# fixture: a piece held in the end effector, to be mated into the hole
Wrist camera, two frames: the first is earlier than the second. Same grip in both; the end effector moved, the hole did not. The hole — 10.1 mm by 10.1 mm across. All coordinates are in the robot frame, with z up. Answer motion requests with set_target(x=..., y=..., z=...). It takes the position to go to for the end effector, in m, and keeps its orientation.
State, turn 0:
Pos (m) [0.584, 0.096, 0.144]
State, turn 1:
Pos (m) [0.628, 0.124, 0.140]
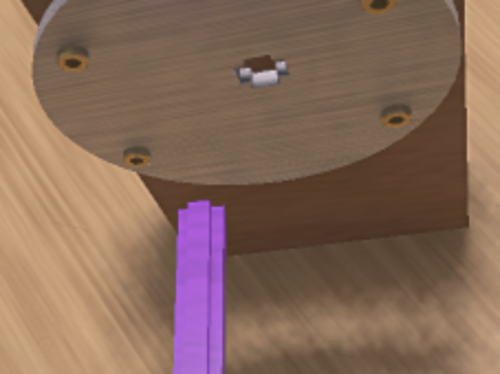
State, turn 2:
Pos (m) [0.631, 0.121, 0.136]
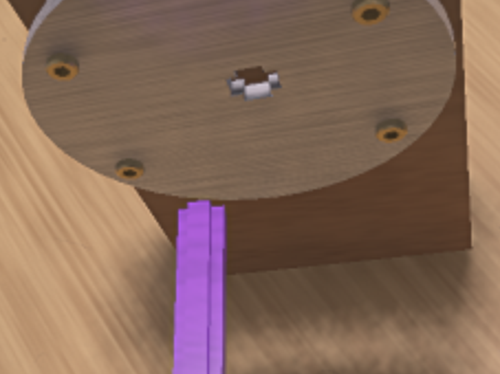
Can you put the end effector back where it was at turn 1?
set_target(x=0.628, y=0.124, z=0.140)

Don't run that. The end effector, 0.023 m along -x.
set_target(x=0.608, y=0.121, z=0.136)
